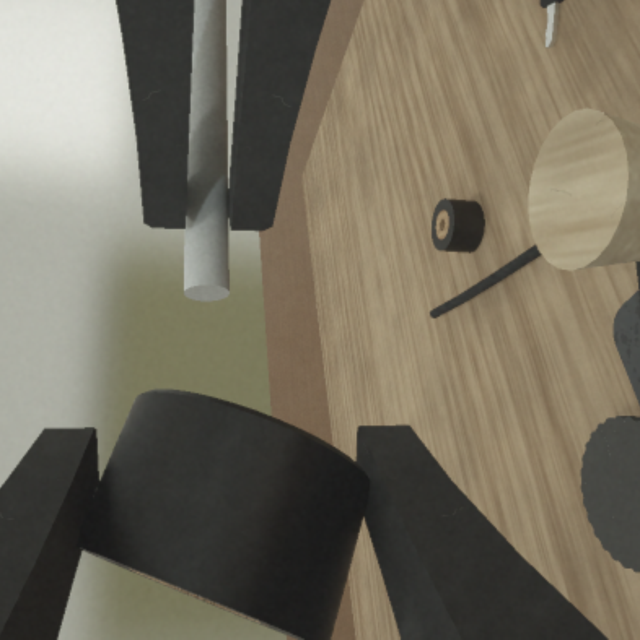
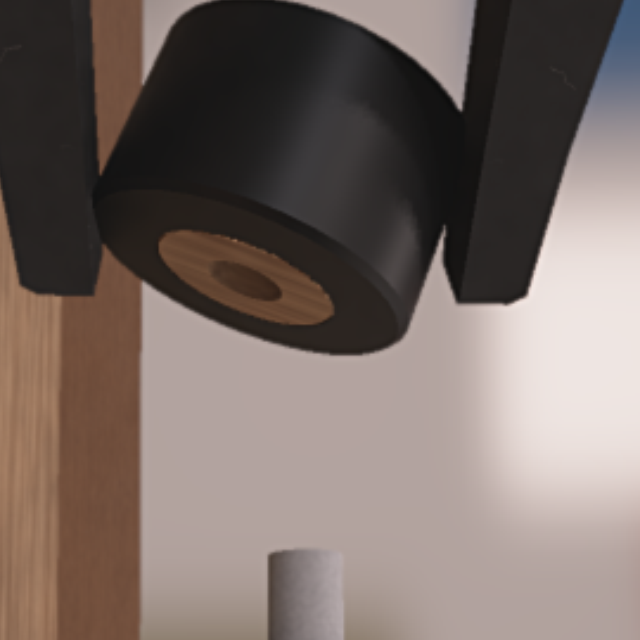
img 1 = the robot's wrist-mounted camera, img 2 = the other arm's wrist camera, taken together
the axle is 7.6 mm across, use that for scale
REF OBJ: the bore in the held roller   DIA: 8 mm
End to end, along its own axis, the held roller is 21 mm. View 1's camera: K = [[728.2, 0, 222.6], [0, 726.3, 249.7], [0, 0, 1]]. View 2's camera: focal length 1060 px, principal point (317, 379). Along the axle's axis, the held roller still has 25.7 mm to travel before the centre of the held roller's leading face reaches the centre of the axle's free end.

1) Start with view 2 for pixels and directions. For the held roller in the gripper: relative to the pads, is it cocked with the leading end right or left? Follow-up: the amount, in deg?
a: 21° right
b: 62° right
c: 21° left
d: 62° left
c
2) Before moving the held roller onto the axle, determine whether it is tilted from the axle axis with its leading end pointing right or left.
left
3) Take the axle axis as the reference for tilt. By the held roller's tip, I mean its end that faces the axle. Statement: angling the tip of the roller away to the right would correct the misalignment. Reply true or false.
true
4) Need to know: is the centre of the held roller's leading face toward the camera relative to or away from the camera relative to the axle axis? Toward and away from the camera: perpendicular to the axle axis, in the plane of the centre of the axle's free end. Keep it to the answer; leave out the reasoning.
toward
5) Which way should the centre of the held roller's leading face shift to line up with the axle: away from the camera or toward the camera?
away
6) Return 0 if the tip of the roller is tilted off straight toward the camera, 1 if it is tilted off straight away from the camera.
1
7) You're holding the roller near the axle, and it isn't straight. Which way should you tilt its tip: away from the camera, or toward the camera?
toward
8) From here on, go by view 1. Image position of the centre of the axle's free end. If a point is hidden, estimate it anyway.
(206, 293)
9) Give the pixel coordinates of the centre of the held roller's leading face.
(251, 440)
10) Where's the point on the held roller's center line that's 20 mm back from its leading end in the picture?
(199, 590)
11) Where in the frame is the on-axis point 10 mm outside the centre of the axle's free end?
(206, 351)
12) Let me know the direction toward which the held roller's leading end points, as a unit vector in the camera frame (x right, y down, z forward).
[0.35, -0.84, 0.43]
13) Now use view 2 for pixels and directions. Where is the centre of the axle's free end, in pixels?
(304, 555)
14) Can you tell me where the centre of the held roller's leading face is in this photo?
(244, 281)
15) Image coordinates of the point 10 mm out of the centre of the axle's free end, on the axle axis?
(303, 459)
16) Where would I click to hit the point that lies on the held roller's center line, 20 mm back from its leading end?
(312, 116)
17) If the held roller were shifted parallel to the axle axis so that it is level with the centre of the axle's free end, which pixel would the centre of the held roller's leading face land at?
(242, 536)
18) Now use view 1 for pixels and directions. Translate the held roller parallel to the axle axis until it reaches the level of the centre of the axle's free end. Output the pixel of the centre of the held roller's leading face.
(247, 269)
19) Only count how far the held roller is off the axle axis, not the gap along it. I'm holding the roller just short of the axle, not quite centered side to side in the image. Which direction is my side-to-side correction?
Leftward.
